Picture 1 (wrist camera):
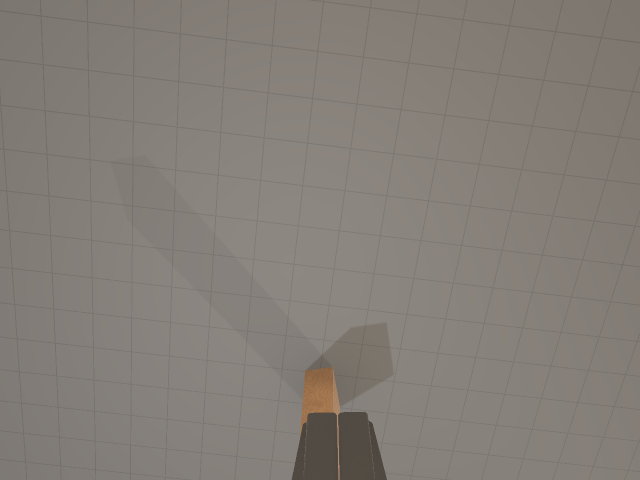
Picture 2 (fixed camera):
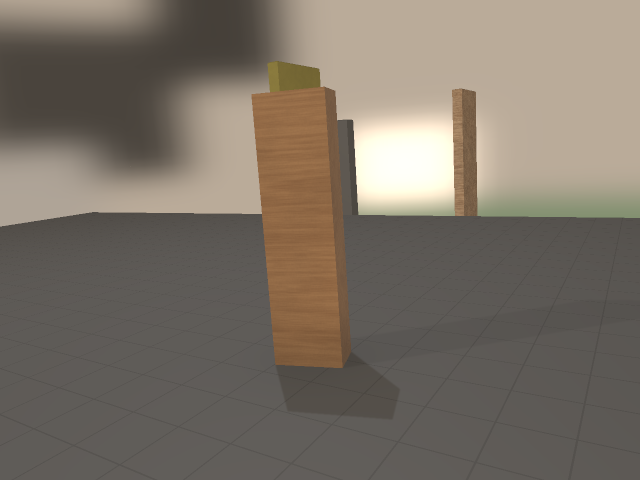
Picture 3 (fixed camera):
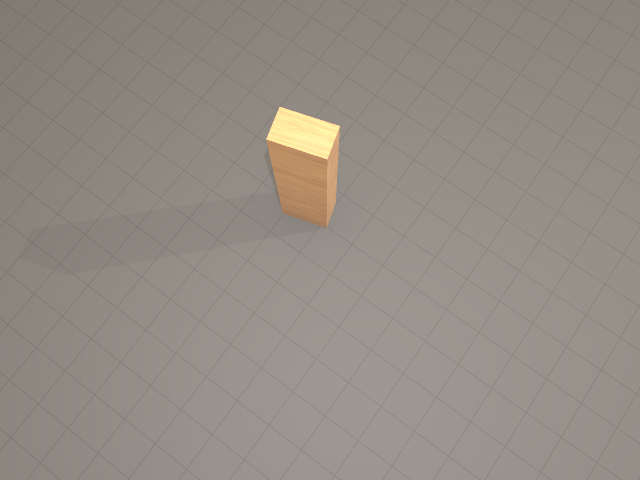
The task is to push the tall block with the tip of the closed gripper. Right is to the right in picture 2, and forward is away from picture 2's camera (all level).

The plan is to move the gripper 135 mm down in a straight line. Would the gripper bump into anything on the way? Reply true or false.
false
